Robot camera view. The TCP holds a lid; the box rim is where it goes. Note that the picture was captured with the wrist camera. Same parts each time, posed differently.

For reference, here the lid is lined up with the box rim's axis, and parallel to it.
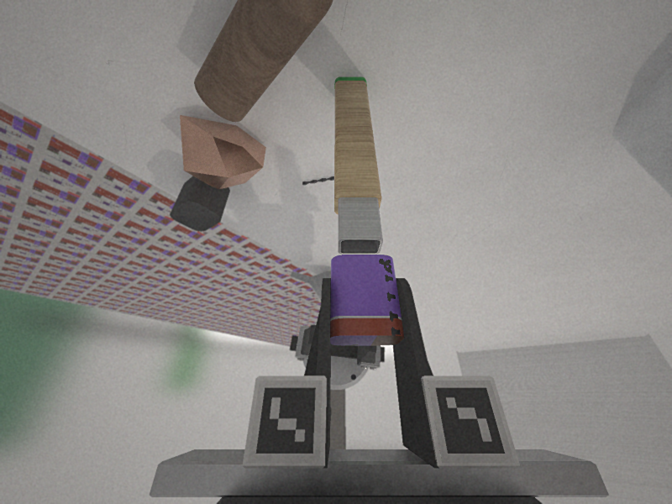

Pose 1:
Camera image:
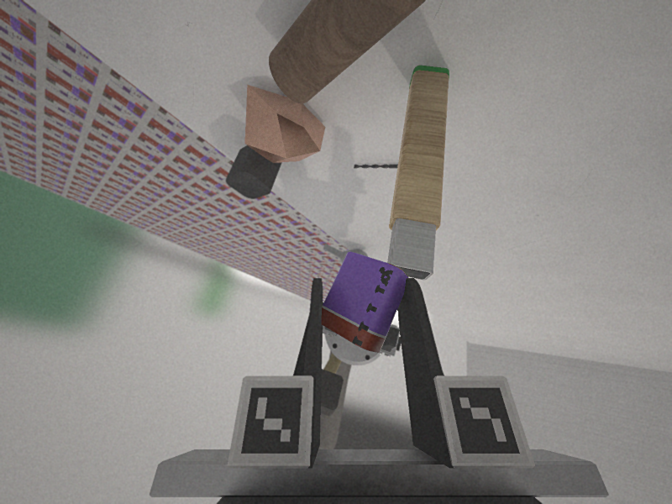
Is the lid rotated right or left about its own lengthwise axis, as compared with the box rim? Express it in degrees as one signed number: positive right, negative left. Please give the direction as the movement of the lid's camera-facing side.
-29
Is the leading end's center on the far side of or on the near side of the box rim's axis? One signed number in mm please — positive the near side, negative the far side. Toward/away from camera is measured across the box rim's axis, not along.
12.8
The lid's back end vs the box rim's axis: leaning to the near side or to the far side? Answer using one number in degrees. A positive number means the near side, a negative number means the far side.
-8
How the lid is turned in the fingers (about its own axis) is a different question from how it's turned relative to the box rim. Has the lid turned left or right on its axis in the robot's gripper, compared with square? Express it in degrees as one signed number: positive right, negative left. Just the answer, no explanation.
-33
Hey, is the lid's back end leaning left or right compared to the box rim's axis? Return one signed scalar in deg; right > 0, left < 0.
-15
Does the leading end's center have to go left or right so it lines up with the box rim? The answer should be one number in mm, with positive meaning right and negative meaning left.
11.5
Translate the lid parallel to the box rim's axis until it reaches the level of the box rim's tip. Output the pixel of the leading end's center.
(379, 256)
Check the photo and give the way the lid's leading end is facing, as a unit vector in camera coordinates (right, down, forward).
[0.43, -0.89, 0.17]

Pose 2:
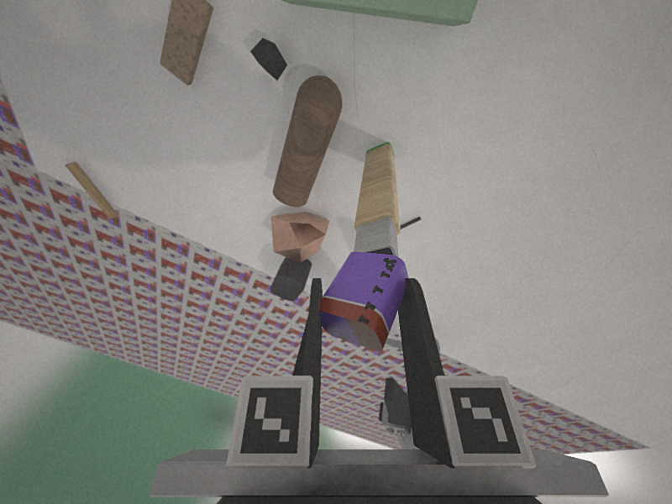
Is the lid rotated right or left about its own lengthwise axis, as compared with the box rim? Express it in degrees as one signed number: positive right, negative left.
6
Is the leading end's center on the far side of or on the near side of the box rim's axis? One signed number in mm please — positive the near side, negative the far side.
3.4
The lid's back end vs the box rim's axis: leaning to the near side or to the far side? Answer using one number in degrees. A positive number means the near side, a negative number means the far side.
-6
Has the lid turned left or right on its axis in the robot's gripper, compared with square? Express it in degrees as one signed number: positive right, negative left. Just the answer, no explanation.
-23
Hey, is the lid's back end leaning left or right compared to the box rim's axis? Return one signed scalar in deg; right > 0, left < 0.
-20
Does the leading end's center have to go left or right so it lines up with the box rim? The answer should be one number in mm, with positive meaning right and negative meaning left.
-1.1
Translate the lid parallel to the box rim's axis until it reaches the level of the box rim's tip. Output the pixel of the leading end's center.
(378, 253)
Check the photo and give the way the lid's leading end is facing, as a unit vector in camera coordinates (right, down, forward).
[0.47, -0.68, 0.57]

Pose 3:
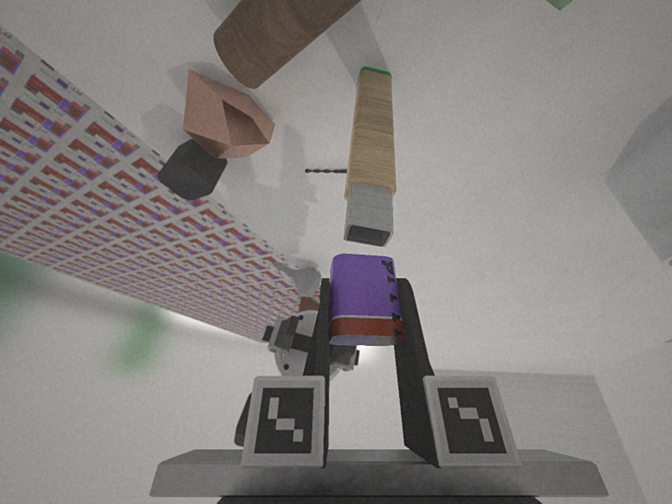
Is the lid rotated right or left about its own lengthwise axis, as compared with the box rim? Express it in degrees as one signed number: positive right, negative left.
-1
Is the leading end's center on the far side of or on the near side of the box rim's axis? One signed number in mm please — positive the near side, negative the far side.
-6.5
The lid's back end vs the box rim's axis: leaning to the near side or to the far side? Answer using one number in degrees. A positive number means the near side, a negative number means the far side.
-1
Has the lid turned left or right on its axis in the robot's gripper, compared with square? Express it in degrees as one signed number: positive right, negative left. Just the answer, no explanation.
8
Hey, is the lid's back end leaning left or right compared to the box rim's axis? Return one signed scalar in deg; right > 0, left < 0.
6
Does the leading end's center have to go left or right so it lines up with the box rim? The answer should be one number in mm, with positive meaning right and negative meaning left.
2.0
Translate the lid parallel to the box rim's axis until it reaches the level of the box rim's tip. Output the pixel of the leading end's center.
(362, 245)
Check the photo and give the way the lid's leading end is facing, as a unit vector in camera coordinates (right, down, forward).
[0.00, -0.85, 0.52]
